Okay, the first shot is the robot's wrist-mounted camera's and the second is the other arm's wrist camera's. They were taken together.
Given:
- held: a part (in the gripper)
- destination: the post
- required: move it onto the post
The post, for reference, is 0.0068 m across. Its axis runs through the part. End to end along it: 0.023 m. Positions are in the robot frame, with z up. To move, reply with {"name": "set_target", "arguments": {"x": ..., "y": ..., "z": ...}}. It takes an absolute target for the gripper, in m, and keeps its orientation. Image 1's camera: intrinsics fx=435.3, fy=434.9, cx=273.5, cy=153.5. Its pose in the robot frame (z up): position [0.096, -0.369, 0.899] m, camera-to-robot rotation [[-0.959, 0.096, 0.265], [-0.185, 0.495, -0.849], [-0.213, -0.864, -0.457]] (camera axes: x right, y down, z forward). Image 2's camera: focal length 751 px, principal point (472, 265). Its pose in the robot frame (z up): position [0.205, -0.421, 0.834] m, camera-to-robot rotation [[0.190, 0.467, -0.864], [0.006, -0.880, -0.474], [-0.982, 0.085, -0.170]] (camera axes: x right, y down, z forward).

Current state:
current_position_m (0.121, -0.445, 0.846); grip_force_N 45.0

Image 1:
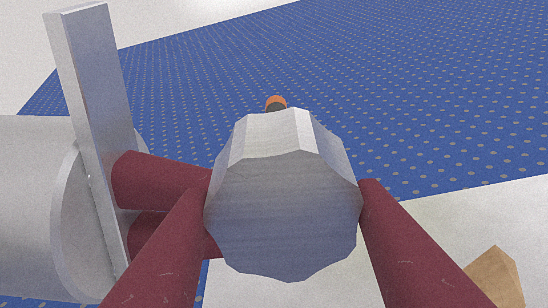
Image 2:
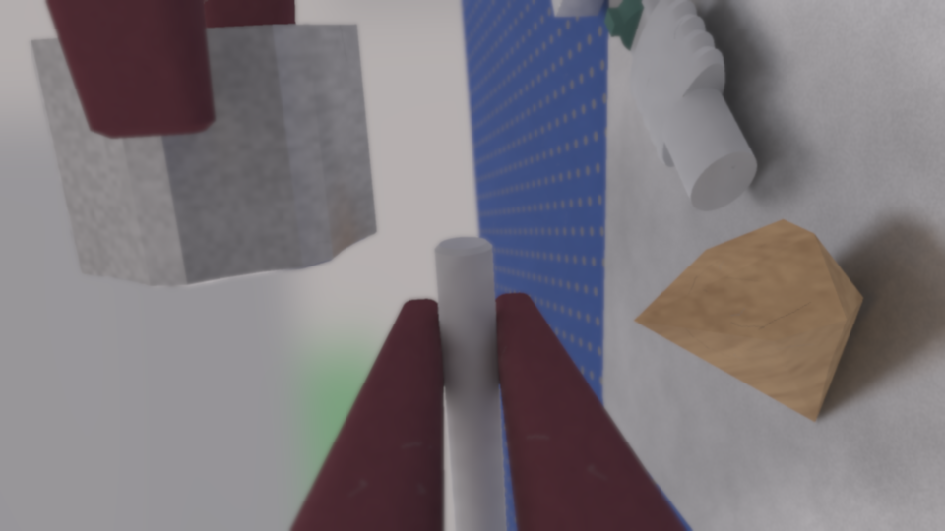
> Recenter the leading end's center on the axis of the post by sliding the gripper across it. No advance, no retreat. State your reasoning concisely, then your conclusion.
Now at (0.121, -0.445, 0.846)
Move by (0.005, 0.002, -0.026)
x: 0.121 + 0.005 = 0.126
y: -0.445 + 0.002 = -0.443
z: 0.846 - 0.026 = 0.820
=> {"name": "set_target", "arguments": {"x": 0.126, "y": -0.443, "z": 0.820}}
